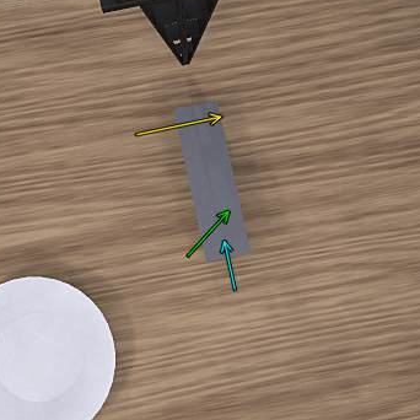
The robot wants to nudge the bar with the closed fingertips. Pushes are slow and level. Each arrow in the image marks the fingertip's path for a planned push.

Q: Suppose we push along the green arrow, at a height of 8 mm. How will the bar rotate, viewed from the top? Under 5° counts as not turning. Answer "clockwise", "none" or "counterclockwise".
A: counterclockwise
